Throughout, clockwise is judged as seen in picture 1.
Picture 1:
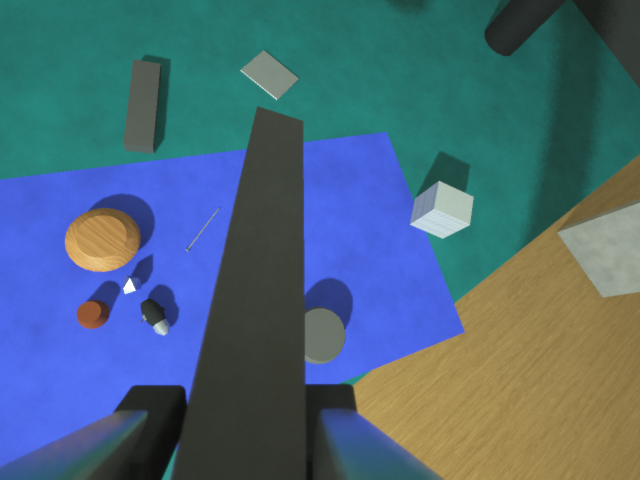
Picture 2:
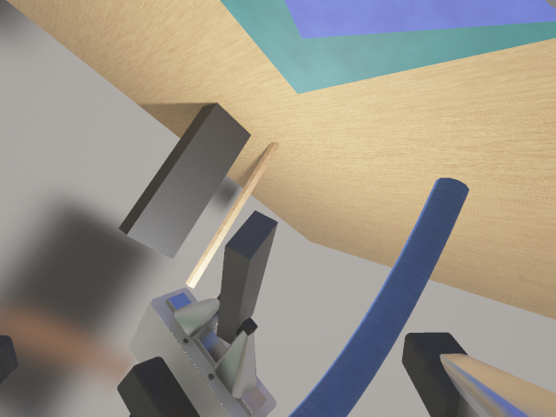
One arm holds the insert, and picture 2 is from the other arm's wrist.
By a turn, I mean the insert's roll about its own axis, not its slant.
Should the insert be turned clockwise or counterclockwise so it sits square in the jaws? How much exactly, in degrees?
counterclockwise, 19°
